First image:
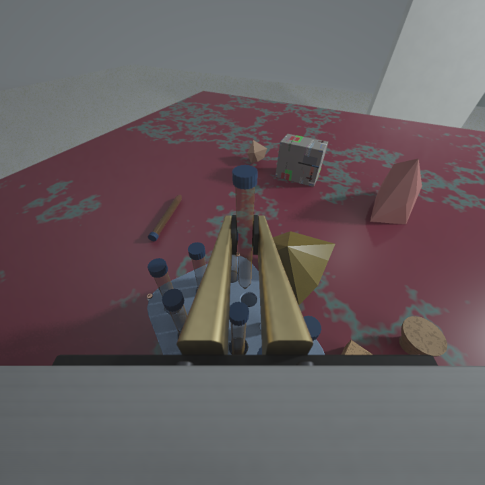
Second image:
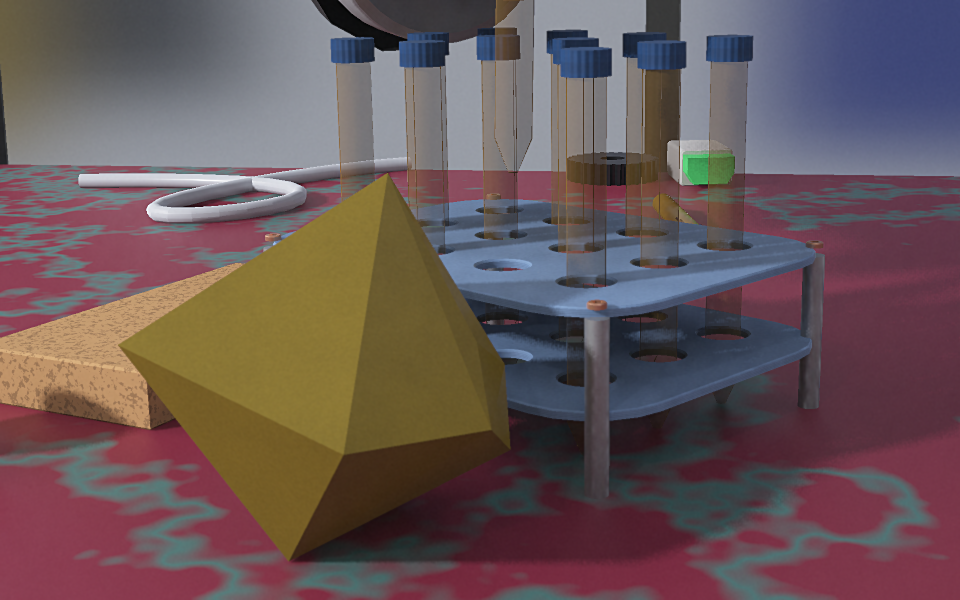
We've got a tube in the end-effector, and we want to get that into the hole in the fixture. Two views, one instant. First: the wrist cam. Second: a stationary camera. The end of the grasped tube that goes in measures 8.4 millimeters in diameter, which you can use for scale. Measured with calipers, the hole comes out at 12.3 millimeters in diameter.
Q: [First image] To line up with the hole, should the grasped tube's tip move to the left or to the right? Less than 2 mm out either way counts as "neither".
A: right
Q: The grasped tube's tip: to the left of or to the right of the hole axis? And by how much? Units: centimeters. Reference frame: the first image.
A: 0.31 cm left
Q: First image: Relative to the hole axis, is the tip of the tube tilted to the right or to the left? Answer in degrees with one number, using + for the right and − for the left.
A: 1
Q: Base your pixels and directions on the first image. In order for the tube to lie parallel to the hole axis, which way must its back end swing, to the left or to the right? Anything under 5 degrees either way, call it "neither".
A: neither
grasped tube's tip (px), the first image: (244, 287)
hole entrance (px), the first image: (248, 299)
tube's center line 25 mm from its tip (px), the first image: (244, 265)
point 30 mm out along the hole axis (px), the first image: (250, 275)
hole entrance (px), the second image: (502, 264)
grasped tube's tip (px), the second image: (513, 172)
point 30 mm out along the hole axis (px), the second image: (500, 131)
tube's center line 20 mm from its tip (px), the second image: (514, 82)
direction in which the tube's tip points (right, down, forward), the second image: [-0.01, 0.97, 0.23]
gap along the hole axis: 2.03 cm
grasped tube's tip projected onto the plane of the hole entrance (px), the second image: (514, 261)
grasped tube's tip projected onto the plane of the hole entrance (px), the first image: (244, 302)
